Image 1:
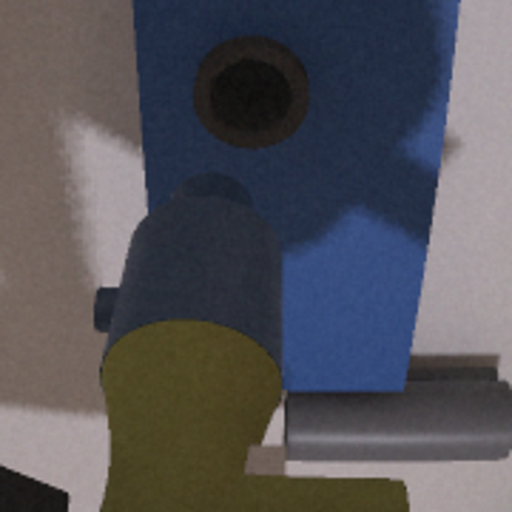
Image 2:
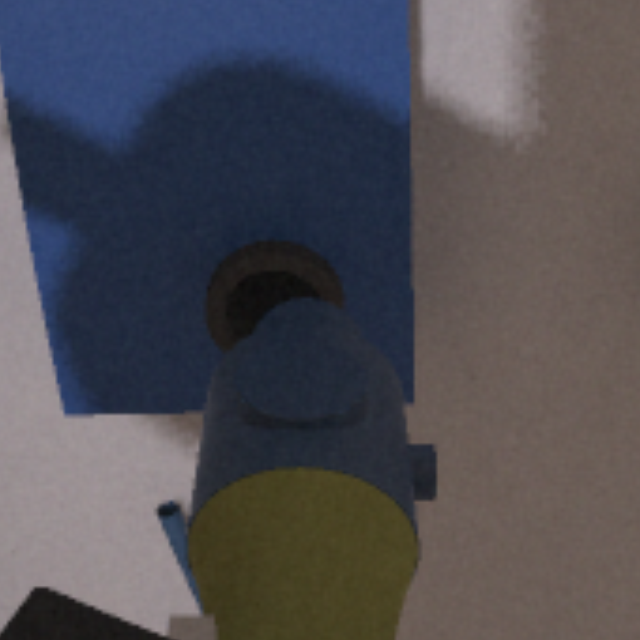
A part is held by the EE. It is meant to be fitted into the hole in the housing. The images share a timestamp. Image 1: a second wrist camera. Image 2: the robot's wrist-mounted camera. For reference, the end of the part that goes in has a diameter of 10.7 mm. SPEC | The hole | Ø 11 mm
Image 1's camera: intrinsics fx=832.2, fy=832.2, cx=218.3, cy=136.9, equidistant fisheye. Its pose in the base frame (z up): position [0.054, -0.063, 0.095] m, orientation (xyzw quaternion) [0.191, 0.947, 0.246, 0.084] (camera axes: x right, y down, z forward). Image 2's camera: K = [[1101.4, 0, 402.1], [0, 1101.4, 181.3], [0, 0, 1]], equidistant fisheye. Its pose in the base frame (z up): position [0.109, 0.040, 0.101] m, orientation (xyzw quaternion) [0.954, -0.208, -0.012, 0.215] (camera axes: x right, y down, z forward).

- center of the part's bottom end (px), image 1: [212, 205]
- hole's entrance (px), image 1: [251, 98]
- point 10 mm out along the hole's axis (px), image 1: [248, 135]
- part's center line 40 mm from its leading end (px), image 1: [181, 466]
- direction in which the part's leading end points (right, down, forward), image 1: [0.06, -0.50, 0.86]
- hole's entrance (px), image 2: [274, 315]
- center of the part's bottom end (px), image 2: [307, 339]
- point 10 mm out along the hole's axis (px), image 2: [271, 364]
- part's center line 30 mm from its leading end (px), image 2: [302, 553]
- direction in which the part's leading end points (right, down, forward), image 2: [-0.06, -0.41, 0.91]
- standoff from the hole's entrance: 15.8 mm
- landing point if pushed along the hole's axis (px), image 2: [308, 262]
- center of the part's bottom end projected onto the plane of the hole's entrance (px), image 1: [220, 140]

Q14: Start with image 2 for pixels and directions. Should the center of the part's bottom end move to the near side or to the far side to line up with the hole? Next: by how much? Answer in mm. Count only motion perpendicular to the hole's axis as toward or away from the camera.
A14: far side, 7.1 mm

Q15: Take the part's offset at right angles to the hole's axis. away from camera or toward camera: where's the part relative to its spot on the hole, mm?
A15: toward camera, 7.1 mm

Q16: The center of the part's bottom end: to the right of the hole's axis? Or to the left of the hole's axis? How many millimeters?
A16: right, 3.5 mm
